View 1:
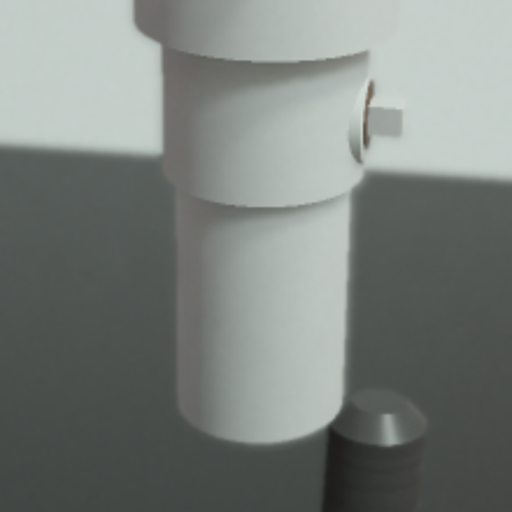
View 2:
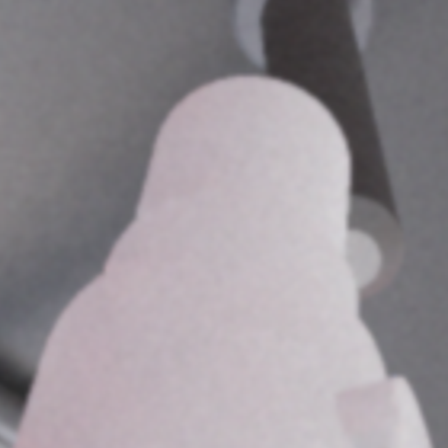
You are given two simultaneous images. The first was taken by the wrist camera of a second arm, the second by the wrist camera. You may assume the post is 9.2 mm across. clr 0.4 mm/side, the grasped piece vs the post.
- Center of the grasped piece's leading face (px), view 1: (260, 399)
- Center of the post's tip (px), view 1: (379, 401)
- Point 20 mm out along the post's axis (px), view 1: (397, 194)
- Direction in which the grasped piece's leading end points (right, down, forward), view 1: [-0.05, 0.93, 0.35]
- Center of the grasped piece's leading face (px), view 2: (250, 165)
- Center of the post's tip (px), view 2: (346, 260)
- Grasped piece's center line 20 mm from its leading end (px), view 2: (231, 287)
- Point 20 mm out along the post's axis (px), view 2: (369, 389)
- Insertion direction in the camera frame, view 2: [0.03, -0.36, 0.93]
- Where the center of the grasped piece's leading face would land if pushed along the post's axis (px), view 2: (250, 161)
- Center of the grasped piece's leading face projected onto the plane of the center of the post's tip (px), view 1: (259, 408)
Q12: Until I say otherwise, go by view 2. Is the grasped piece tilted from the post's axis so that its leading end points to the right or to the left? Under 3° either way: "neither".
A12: Right
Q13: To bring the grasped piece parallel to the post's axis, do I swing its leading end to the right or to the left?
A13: Left
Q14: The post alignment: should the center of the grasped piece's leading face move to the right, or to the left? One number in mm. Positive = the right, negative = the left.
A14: 6.2
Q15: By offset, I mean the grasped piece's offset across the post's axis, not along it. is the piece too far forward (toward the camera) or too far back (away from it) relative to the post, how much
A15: too far forward, 9.2 mm
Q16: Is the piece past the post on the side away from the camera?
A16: No
